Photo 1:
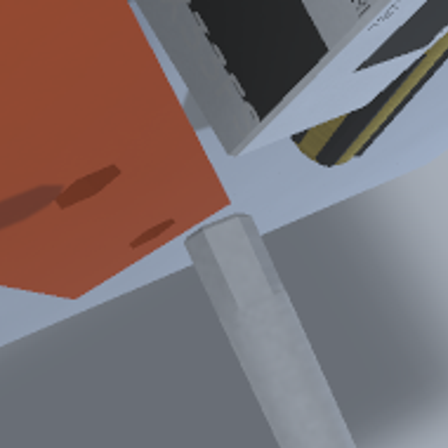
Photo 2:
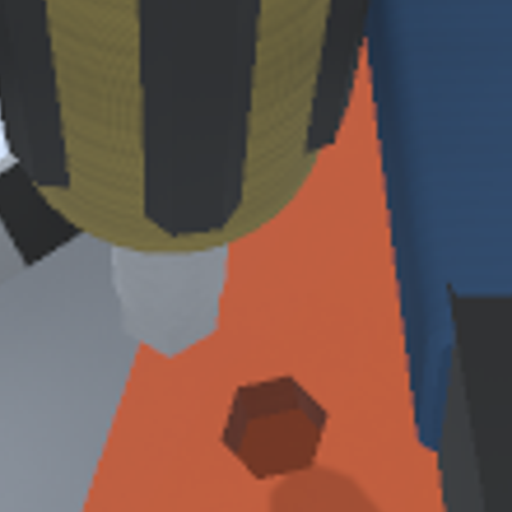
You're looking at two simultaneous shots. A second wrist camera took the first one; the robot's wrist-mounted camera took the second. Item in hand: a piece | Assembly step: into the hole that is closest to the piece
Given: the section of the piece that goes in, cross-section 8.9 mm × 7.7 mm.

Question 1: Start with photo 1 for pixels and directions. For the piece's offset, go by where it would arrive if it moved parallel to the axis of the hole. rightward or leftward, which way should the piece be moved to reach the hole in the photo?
leftward
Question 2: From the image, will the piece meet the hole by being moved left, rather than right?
Yes
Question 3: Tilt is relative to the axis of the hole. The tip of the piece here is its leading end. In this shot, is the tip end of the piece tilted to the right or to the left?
It's tilted to the right.
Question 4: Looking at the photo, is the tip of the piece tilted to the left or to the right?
To the right.
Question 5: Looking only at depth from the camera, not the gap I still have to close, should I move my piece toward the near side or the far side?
Toward the near side.
